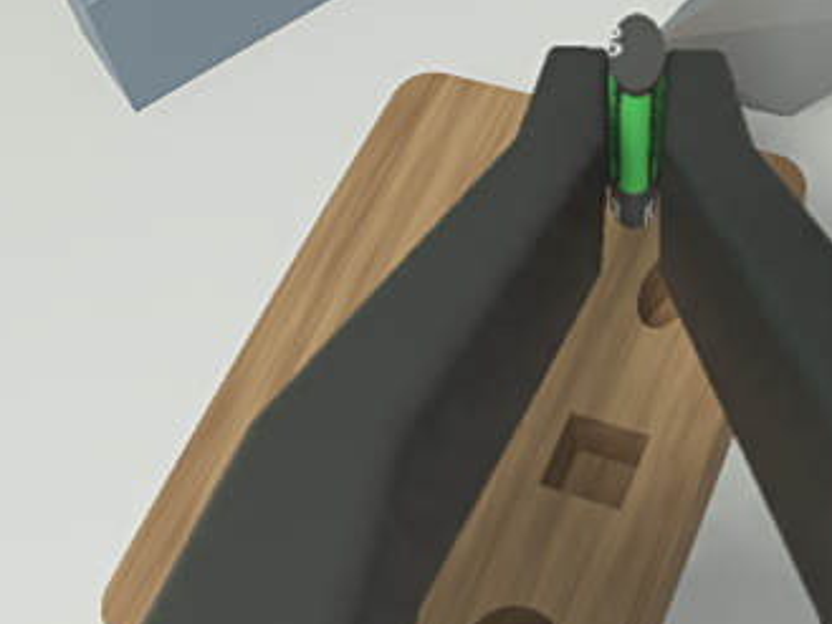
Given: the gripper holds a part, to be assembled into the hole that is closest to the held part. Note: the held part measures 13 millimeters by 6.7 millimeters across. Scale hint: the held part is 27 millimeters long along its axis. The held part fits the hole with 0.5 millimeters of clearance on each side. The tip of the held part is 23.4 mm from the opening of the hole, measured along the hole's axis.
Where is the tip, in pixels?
(633, 190)
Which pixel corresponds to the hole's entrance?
(666, 289)
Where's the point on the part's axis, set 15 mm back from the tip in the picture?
(635, 116)
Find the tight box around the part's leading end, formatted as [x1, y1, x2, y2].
[608, 154, 658, 228]
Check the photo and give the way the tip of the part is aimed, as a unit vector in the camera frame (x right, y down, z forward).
[-0.01, 0.67, 0.74]
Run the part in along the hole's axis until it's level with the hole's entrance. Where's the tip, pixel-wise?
(642, 285)
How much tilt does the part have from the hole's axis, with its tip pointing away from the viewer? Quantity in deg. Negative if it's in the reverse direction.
-1
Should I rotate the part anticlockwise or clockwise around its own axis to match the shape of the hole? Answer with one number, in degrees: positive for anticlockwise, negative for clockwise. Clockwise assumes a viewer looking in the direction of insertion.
-19
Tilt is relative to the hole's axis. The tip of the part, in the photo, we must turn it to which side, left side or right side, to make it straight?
right
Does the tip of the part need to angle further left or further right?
Further right
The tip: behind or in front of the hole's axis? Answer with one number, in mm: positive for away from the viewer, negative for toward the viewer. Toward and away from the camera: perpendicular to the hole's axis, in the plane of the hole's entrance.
1.1
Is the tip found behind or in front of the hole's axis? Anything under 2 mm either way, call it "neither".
neither
